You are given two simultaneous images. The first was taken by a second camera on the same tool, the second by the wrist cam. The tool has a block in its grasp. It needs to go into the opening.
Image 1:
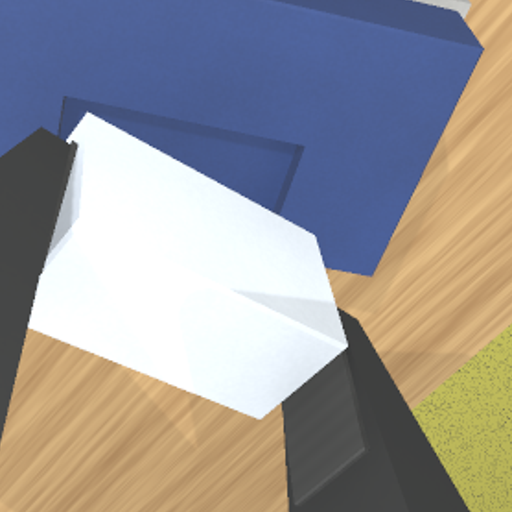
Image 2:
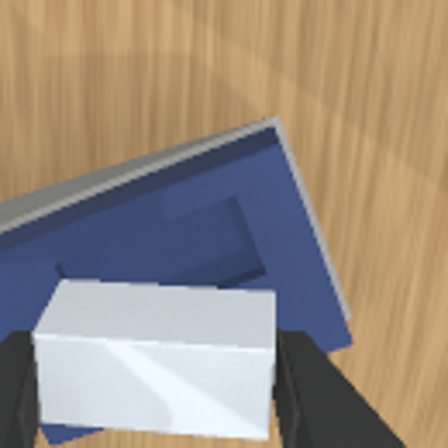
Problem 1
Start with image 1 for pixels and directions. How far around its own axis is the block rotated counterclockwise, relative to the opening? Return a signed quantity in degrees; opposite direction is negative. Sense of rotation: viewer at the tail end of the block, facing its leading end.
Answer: -23
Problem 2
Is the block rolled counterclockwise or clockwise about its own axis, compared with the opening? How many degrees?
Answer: clockwise, 23°
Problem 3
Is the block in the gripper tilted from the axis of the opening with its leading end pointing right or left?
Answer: left
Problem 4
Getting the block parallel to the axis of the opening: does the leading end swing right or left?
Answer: right
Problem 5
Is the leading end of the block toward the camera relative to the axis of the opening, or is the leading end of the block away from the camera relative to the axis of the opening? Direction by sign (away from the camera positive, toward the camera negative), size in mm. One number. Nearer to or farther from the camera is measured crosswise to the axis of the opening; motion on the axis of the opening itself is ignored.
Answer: -4.8
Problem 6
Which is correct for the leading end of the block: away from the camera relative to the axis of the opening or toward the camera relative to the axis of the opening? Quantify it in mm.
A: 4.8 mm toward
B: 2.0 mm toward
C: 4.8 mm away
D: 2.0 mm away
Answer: A
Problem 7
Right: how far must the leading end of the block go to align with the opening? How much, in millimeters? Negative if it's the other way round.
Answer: -0.3
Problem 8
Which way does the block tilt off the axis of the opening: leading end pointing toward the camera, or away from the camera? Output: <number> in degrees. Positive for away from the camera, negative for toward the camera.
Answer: -2
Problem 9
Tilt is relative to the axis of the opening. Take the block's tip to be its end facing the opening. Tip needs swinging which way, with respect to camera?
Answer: Away from the camera.
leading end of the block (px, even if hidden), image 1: (172, 216)
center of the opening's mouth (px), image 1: (174, 166)
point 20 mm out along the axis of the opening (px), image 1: (169, 233)
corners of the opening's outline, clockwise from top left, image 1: (63, 95), (305, 146), (273, 230), (49, 186)
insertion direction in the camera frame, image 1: [0.02, -0.55, 0.84]
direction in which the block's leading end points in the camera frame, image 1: [-0.07, -0.58, 0.81]
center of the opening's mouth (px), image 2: (159, 269)
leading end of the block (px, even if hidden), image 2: (167, 327)
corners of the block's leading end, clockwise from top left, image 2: (65, 281), (273, 293), (267, 372), (69, 358)
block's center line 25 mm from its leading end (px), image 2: (151, 389)
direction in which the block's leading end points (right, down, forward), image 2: [0.12, -0.45, 0.88]
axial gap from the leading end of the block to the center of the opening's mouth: 21.5 mm
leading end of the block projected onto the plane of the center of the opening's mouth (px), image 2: (169, 285)
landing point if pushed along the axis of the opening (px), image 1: (177, 146)
